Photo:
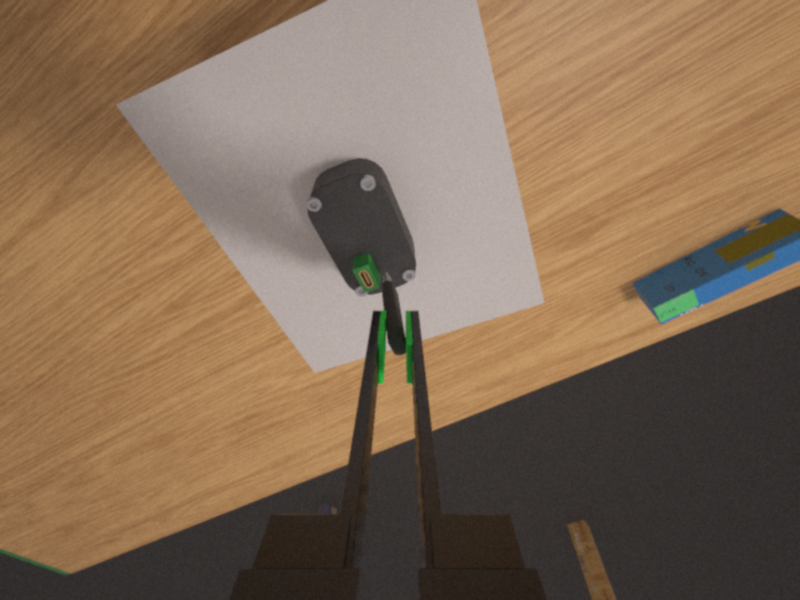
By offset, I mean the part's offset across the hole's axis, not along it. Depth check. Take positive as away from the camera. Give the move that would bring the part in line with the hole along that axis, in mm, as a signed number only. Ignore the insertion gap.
+1.8
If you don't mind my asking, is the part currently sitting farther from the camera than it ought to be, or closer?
closer
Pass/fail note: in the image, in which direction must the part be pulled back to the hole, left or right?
Left
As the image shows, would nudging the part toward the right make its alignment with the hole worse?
Yes
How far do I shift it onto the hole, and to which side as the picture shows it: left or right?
9.6 mm to the left
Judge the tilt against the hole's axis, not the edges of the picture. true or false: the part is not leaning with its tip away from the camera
true
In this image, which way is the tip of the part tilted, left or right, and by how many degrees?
Left, 5 degrees
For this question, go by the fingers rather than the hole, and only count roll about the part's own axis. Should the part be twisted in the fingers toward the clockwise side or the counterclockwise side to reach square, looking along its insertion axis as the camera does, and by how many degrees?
the clockwise side, 20 degrees
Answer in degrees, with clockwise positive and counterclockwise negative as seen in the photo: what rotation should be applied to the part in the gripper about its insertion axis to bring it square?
+20°
